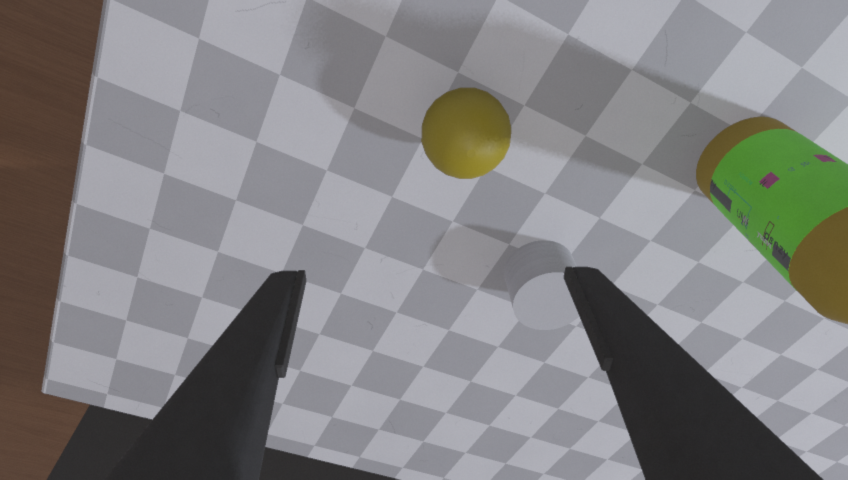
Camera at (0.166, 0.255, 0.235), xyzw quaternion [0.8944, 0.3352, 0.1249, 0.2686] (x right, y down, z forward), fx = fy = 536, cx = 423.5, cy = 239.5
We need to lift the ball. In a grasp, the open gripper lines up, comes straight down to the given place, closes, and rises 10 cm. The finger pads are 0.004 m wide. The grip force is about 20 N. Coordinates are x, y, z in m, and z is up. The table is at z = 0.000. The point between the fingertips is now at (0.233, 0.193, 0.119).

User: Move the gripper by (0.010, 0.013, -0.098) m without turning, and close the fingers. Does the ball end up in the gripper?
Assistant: Yes.

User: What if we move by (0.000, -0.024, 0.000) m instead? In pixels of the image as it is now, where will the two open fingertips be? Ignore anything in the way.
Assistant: (259, 324) and (502, 319)

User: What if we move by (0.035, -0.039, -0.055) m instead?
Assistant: (340, 292) and (510, 289)
